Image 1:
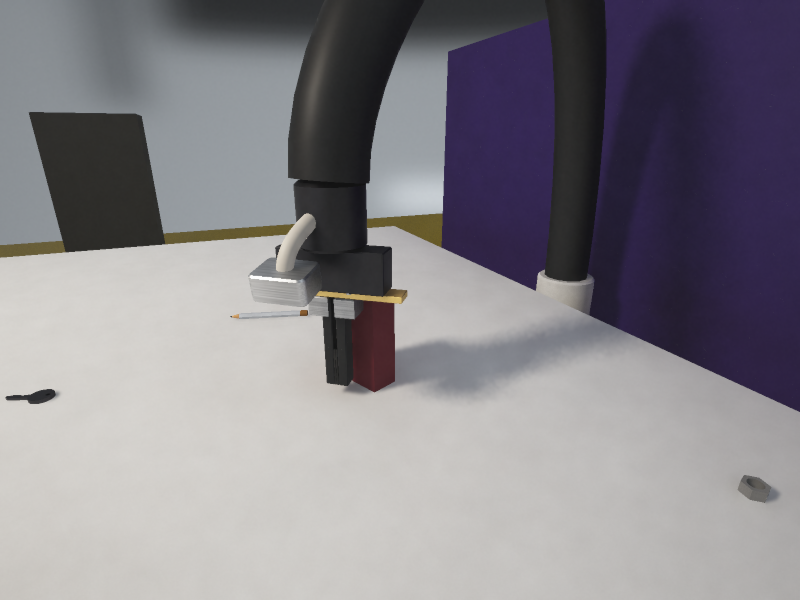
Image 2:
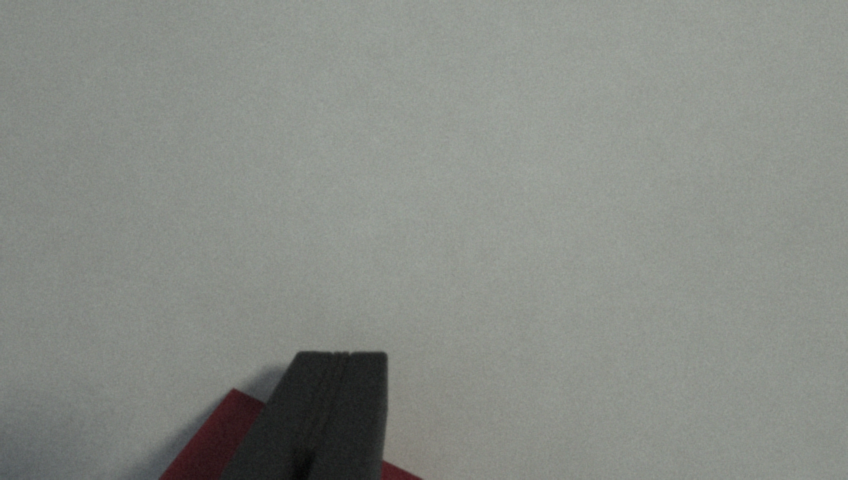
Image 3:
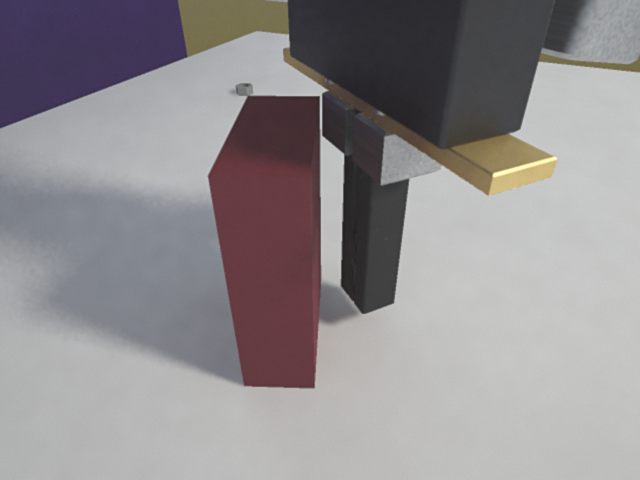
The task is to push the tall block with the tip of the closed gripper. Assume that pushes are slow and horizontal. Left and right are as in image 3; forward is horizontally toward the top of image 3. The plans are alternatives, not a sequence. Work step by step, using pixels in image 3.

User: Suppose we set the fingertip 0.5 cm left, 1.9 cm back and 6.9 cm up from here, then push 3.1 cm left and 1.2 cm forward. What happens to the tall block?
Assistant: Center of mass: (281, 243)
Path: (366, 185) to (279, 169)
The push is 8.2 cm up, and the edge of the base is 1.6 cm past the center of mass.
Tipping takes table friction over about 0.2, and most tables have more.
Answer: It starts to tip over.

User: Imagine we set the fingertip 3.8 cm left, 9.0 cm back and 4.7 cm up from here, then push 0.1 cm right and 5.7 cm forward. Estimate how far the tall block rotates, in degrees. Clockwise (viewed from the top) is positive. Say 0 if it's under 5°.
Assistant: Center of mass: (281, 243)
Path: (254, 404) to (275, 260)
The line of the push goes through the center of mass.
That leaves almost no lever to turn it.
Answer: 0

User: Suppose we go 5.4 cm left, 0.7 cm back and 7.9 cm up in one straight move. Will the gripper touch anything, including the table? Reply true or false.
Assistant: Path of the gripper's tip: (366, 294) to (228, 143)
Height above the table: 1.3 cm to 9.3 cm
After 0.3 cm, a finger hits the tall block at (318, 106).
Answer: true
